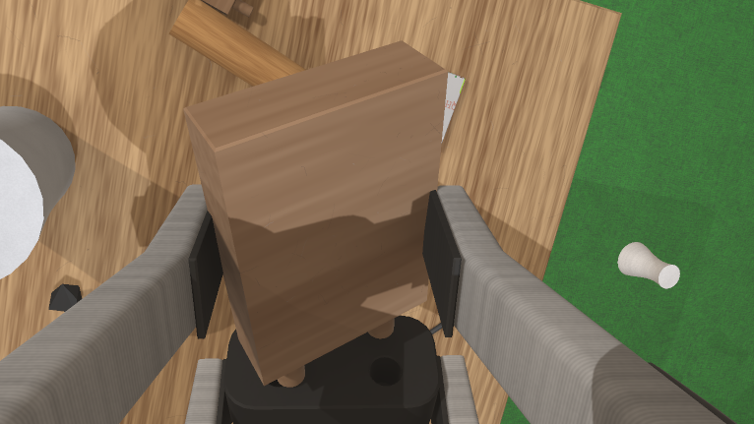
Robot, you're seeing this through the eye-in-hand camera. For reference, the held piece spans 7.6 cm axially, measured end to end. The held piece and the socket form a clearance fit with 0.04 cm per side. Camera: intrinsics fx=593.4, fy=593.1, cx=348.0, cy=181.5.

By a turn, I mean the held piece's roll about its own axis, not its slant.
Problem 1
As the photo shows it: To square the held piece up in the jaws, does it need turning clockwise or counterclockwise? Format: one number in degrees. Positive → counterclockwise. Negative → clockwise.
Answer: -29
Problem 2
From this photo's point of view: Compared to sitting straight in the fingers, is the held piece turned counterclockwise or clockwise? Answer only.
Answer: counterclockwise
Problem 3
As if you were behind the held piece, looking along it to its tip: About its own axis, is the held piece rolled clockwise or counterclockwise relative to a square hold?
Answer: counterclockwise
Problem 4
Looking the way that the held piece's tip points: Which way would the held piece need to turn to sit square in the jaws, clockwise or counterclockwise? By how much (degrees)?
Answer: 29° clockwise
